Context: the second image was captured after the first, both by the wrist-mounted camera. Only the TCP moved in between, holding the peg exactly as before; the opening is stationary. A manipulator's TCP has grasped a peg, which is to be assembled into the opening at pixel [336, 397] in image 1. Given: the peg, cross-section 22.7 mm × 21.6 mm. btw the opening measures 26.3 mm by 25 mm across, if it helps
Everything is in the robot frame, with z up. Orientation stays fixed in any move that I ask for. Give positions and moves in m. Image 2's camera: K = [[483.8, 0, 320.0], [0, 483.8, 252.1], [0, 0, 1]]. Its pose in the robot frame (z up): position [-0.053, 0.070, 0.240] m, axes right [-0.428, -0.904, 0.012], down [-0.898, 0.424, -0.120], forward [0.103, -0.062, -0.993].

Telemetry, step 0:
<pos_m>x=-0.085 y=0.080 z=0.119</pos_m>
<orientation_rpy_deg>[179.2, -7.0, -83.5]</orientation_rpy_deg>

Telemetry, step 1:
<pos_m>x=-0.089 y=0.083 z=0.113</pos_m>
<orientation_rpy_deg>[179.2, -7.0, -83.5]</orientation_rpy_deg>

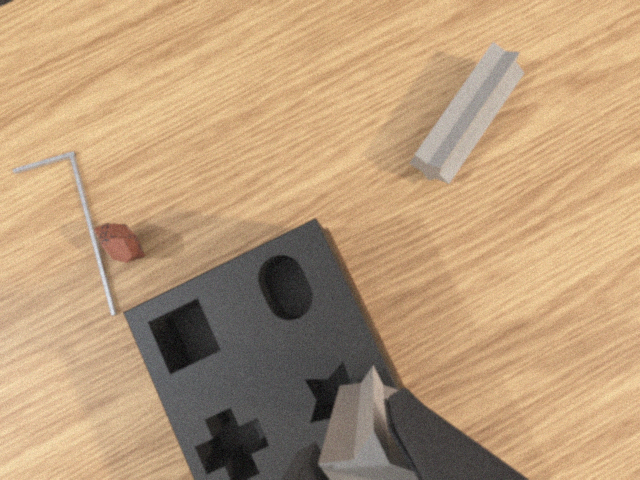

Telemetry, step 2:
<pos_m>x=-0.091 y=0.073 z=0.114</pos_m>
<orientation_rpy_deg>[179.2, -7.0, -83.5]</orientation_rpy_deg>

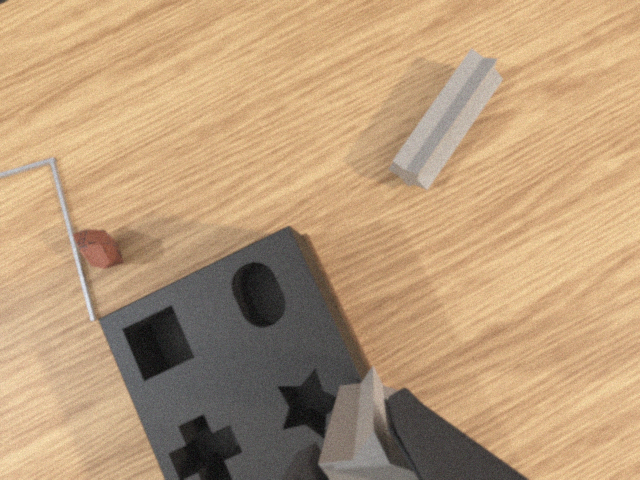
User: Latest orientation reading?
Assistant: [179.2, -7.0, -83.5]
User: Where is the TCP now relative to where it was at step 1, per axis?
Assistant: x=-0.002 y=-0.010 z=0.001
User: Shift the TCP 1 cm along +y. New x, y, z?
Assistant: x=-0.091 y=0.083 z=0.114
